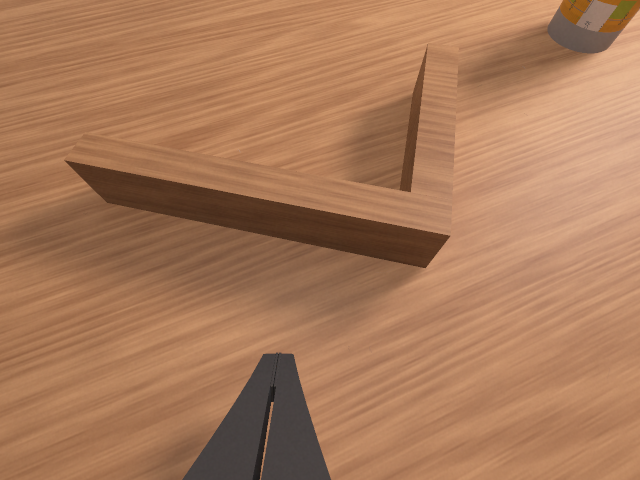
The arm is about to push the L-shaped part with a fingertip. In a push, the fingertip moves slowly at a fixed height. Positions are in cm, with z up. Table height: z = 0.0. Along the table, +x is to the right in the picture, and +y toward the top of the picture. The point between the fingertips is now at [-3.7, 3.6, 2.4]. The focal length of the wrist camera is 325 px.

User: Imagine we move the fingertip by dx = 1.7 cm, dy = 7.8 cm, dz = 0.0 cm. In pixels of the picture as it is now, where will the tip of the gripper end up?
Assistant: [325, 182]

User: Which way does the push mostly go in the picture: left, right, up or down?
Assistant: up

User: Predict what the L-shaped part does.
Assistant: It slides along with almost no turn.

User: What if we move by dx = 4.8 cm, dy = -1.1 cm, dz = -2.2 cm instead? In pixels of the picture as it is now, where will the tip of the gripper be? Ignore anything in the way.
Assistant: [403, 397]

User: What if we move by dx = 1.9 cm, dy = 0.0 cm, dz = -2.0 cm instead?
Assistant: [330, 366]

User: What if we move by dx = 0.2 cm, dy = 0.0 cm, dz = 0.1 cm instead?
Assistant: [283, 359]

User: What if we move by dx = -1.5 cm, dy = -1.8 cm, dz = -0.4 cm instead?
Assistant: [232, 416]

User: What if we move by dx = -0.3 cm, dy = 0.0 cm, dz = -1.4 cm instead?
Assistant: [274, 364]
